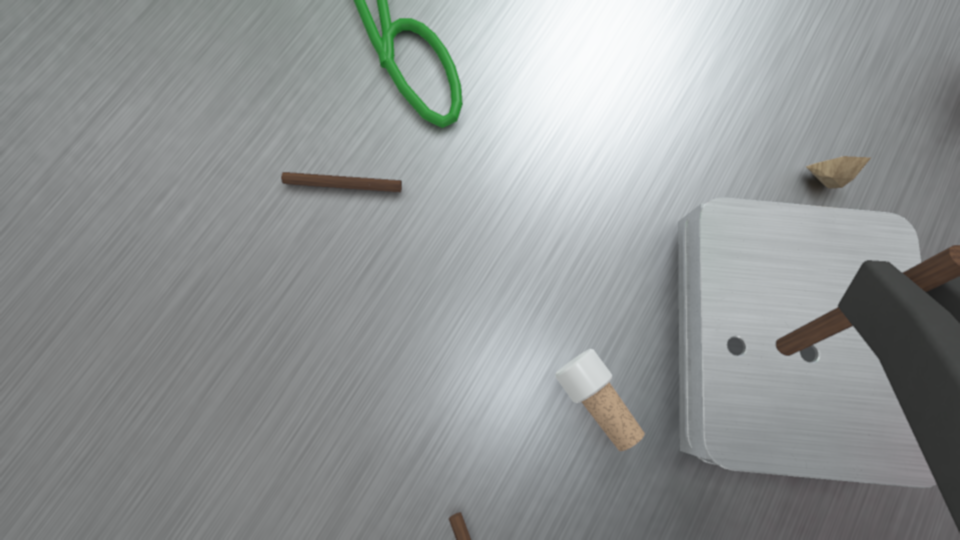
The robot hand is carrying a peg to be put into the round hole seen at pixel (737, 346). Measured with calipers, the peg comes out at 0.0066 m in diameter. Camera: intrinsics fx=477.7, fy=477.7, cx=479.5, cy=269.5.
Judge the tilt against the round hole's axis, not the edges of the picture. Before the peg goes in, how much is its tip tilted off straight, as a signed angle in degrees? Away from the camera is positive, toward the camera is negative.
-5°

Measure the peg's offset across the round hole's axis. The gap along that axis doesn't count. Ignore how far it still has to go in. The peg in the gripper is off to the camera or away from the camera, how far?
To the camera, 12.8 mm.

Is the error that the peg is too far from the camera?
No

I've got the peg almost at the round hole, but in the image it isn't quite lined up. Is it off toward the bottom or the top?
bottom

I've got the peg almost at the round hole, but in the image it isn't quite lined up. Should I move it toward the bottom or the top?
top

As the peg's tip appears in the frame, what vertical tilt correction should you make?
Tip tilted up

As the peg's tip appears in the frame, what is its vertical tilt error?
Tip tilted down
